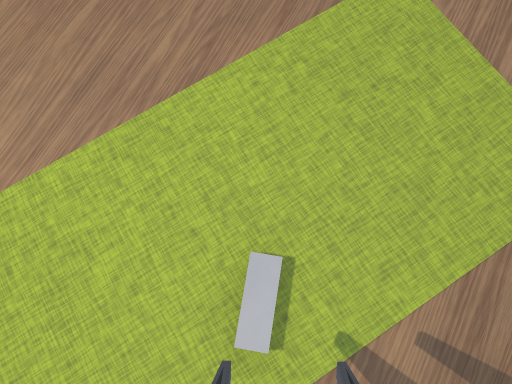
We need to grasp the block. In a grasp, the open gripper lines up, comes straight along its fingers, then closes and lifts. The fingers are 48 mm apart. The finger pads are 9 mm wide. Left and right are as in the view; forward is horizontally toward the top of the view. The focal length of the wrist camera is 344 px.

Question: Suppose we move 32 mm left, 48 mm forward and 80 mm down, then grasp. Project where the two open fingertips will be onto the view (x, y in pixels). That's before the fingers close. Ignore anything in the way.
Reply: (196, 268) and (263, 268)

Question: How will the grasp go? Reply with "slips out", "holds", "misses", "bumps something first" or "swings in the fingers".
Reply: bumps something first

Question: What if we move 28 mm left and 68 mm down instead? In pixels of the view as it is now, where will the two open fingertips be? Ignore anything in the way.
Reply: (197, 343) and (271, 343)

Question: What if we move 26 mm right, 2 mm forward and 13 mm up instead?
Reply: (290, 370) and (405, 372)

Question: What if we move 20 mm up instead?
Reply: (226, 380) and (347, 381)

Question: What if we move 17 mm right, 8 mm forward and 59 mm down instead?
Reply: (265, 332) and (342, 333)
